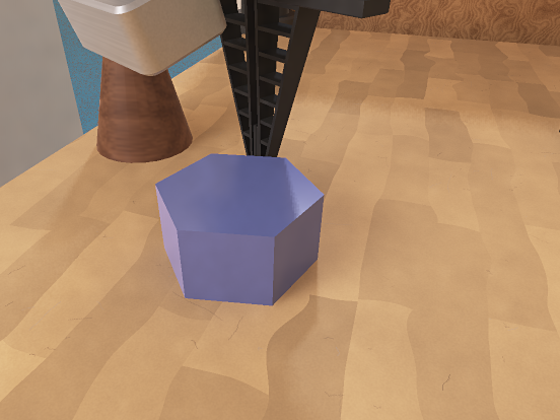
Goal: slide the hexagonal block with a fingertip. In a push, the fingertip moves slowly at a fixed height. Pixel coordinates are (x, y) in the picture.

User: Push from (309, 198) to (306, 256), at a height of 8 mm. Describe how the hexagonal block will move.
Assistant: It slides, and turns clockwise by about 20° (seen from above).
